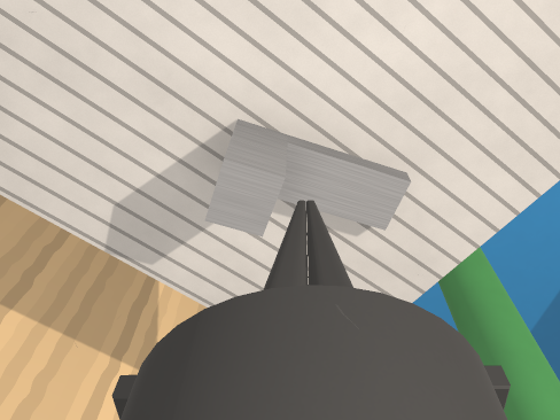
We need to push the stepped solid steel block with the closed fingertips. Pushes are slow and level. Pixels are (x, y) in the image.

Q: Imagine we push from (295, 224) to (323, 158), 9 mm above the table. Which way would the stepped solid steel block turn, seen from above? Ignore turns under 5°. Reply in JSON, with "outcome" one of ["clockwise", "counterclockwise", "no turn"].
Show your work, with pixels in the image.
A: In the image, it goes mostly up.
The center of mass is at (283, 178). Projected to the push's height, it's at (283, 169).
The push's line passes right of the center of mass.
Pushing up, right of the center of mass, turns it counterclockwise.
Answer: {"outcome": "counterclockwise"}
